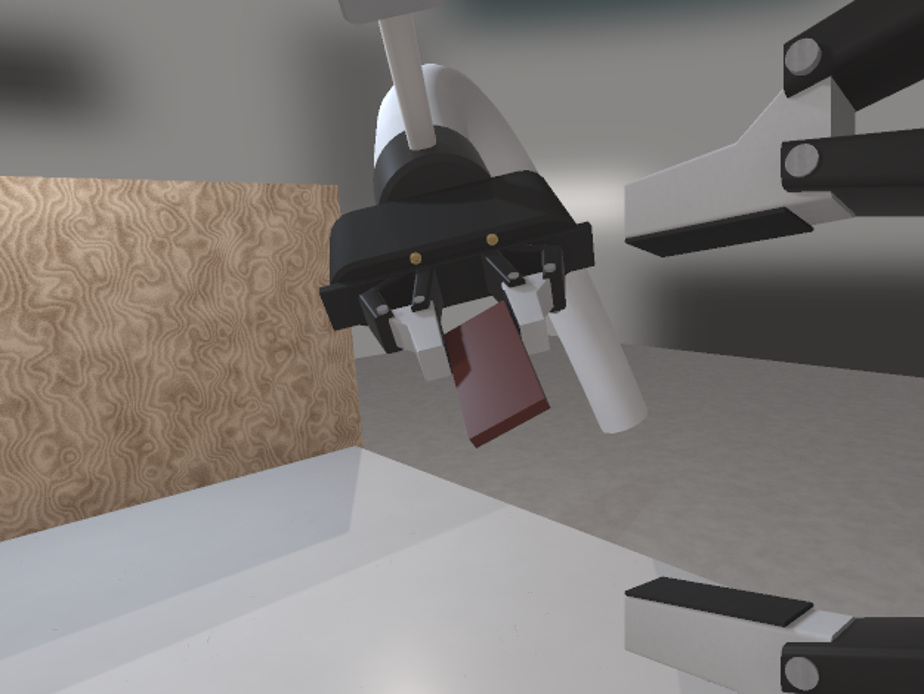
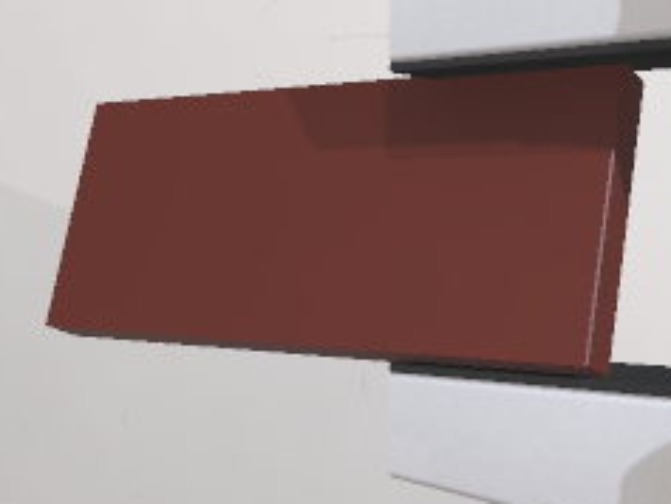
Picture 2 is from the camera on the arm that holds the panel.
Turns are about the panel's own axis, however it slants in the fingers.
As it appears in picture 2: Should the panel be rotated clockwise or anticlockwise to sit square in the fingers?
Anticlockwise

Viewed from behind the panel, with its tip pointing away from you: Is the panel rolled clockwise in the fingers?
Yes

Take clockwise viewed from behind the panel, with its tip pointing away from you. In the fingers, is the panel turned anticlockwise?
No

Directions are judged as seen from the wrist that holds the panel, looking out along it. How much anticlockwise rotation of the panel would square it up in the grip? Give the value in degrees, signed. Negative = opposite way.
18
